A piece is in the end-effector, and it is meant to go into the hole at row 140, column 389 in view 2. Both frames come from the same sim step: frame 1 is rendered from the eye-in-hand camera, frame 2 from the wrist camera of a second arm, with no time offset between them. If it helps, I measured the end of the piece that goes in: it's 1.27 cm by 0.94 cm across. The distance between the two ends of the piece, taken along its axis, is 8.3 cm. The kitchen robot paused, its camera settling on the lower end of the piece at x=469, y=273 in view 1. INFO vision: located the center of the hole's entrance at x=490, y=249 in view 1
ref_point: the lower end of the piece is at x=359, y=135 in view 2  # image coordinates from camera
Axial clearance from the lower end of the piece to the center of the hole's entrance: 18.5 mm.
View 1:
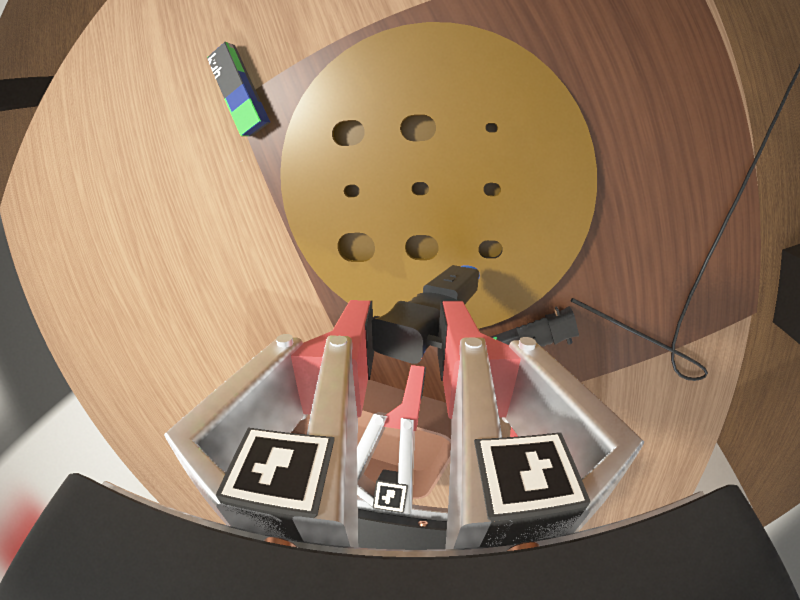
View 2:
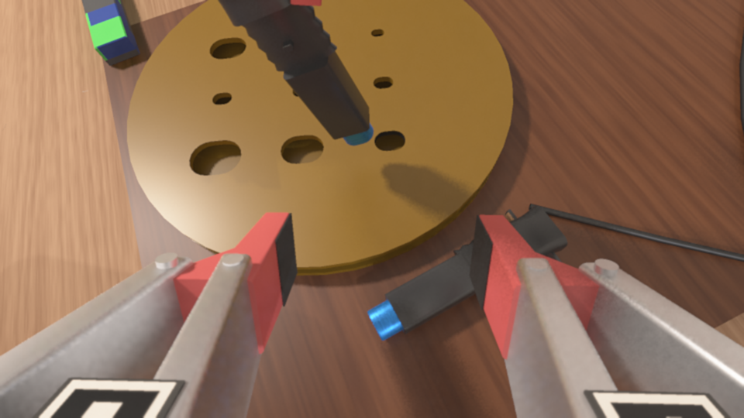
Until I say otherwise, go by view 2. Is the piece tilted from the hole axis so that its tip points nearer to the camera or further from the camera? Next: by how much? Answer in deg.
nearer, 2°
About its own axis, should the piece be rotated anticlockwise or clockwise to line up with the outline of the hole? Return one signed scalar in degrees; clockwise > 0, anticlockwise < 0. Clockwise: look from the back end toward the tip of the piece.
-2
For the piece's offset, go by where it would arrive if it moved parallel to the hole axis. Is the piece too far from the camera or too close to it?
Too close to the camera, by 9.2 mm.
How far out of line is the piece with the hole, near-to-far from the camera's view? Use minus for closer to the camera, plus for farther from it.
-9.2 mm
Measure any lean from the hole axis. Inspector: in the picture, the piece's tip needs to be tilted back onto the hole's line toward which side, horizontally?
Left
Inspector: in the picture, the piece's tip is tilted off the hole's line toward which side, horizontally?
Right
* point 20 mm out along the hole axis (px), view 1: x=493, y=259
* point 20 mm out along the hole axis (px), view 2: x=389, y=112
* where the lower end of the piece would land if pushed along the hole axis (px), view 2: x=363, y=159
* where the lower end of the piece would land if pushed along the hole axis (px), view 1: x=468, y=263
